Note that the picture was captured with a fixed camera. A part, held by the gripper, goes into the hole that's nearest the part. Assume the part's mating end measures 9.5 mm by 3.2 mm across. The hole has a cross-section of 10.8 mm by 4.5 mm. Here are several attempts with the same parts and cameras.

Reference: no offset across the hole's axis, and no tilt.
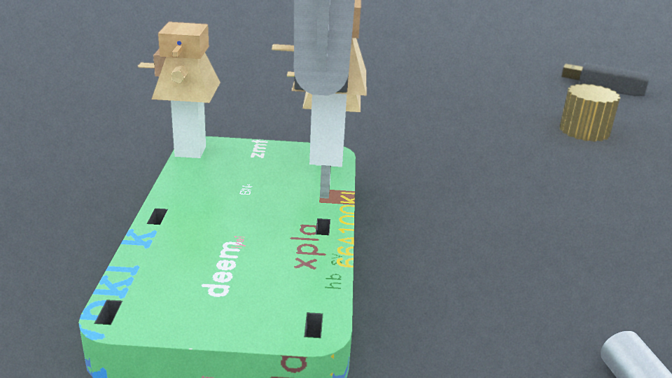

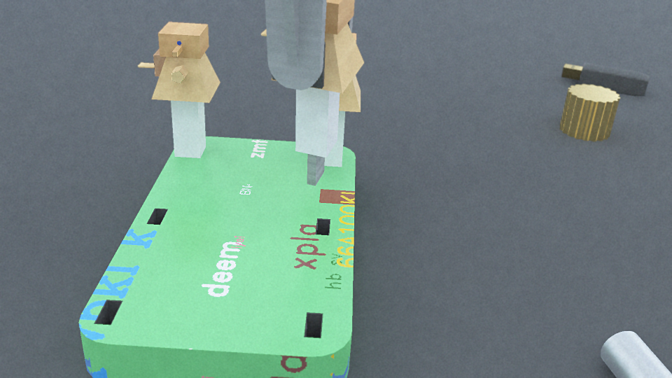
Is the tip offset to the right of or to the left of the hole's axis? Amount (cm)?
Left, 0.4 cm
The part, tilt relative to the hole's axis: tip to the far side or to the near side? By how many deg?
Far side, 6.4°
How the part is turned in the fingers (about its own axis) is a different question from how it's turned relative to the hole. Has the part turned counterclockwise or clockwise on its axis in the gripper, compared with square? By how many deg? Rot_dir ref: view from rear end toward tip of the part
0.0°
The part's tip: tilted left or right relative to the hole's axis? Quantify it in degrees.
Right, 0.5°
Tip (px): (315, 178)

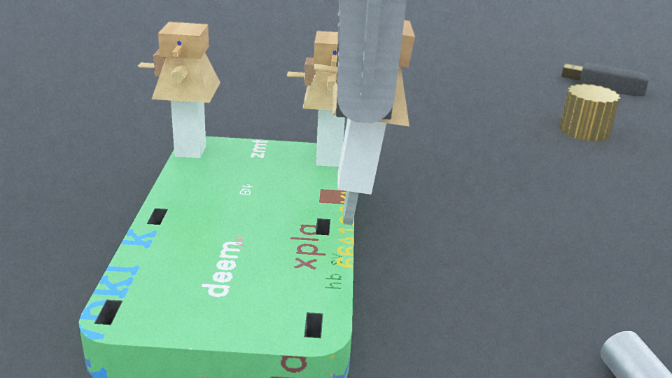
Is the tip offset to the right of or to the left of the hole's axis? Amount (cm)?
Right, 0.8 cm
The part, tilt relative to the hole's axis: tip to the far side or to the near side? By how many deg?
Far side, 0.1°
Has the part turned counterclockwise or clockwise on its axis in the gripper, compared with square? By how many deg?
0.0°
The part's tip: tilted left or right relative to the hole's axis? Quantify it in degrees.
Left, 6.1°
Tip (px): (347, 217)

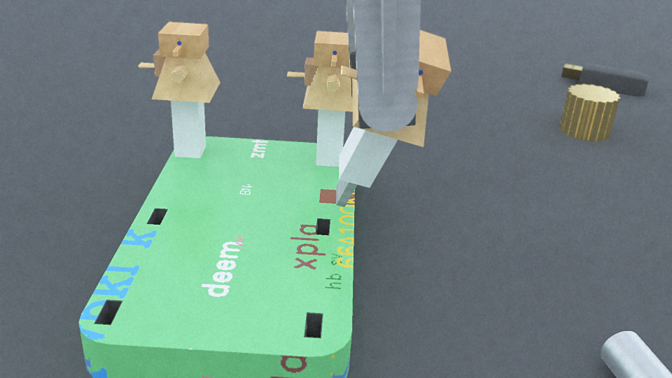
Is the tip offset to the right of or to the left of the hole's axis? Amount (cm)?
Right, 0.6 cm
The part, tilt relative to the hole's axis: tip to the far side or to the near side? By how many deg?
Far side, 16.7°
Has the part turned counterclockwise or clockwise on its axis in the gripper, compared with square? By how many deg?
Counterclockwise, 3.9°
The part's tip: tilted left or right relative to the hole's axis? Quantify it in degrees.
Left, 17.9°
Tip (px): (340, 196)

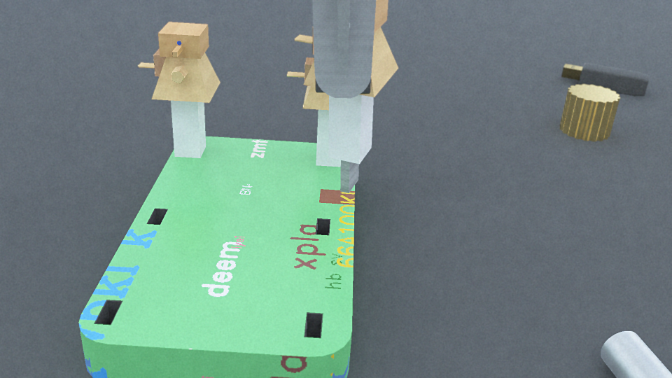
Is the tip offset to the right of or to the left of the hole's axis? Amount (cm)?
Right, 0.9 cm
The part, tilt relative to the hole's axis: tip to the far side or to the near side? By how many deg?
Far side, 4.7°
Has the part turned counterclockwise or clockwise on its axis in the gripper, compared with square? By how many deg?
Clockwise, 20.1°
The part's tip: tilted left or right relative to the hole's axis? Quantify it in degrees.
Right, 2.3°
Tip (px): (349, 185)

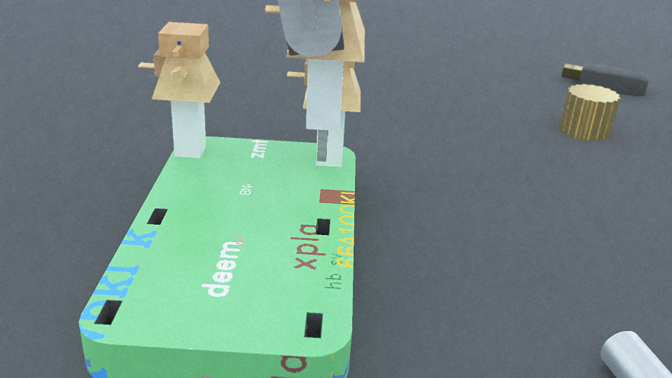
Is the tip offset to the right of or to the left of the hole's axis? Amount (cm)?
Left, 0.2 cm
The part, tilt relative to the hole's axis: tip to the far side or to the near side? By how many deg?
Far side, 7.8°
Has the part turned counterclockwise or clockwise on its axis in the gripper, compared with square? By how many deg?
0.0°
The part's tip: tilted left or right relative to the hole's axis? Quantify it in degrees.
Right, 0.2°
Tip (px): (322, 154)

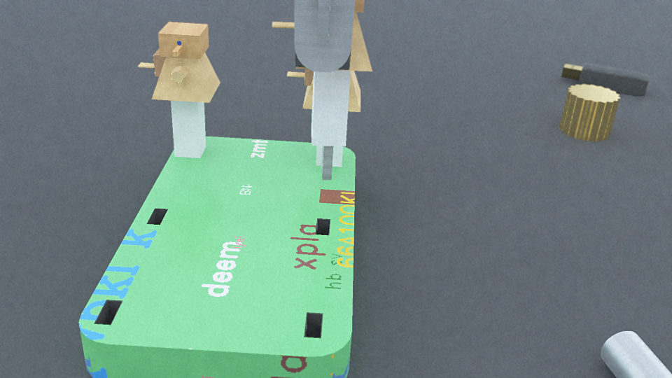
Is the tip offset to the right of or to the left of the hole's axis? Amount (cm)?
0.0 cm
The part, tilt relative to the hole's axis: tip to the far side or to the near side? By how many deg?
0.0°
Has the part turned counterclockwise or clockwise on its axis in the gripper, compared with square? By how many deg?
Counterclockwise, 5.0°
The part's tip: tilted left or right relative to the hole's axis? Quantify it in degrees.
0.0°
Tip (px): (326, 174)

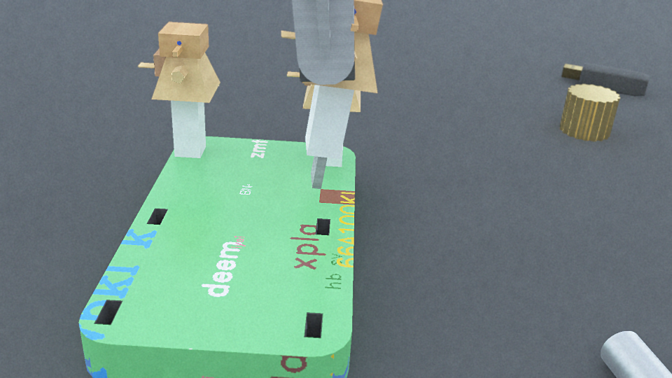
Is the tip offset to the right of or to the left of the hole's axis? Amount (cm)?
Left, 0.3 cm
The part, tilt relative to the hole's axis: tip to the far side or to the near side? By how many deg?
Far side, 4.1°
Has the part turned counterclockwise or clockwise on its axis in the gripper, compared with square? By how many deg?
Counterclockwise, 7.8°
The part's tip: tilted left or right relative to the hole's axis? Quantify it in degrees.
Left, 7.2°
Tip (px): (315, 181)
